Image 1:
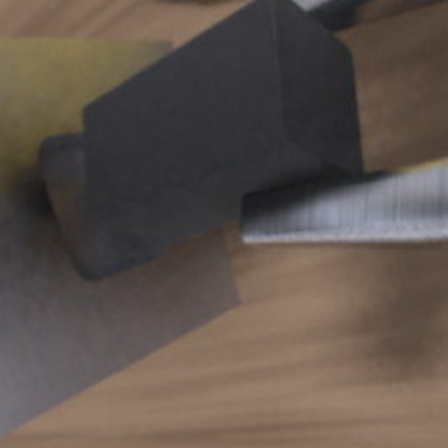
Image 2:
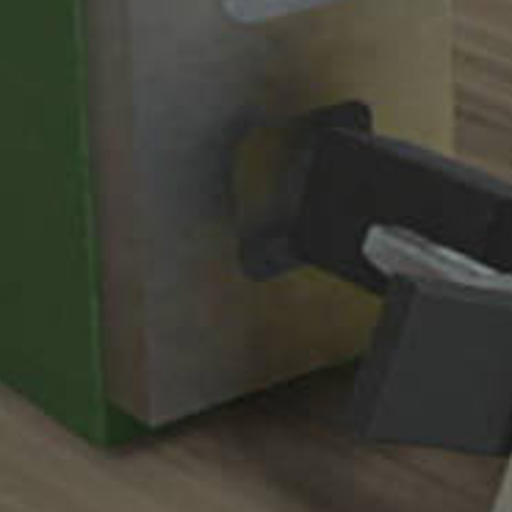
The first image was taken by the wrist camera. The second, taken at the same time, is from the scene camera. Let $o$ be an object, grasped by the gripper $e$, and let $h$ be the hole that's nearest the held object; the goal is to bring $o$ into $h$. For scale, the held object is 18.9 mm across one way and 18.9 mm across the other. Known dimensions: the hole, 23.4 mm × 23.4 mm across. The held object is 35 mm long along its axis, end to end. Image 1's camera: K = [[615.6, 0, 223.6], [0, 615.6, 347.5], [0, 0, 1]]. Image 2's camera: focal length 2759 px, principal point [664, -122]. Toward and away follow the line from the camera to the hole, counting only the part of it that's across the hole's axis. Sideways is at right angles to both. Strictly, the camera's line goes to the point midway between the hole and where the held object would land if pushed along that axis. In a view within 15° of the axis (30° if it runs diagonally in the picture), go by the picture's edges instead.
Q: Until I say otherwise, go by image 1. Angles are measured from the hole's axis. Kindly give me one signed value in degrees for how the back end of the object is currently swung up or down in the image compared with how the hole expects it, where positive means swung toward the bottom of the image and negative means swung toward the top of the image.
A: -5°

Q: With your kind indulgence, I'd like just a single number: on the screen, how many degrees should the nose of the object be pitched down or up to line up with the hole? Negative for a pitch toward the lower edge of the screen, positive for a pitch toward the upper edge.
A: +5°

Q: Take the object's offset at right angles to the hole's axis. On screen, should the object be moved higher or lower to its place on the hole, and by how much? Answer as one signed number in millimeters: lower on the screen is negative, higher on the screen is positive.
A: -2.6 mm

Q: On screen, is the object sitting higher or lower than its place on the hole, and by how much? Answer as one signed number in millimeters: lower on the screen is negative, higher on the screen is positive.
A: +2.6 mm

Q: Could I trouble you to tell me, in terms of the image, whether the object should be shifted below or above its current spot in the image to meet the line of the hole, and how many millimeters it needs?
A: Below, 2.6 mm

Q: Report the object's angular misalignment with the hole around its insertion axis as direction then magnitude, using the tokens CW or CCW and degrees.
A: CW 24

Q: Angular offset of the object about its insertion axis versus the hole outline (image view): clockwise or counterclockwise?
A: clockwise

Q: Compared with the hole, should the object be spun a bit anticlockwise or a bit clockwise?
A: anticlockwise
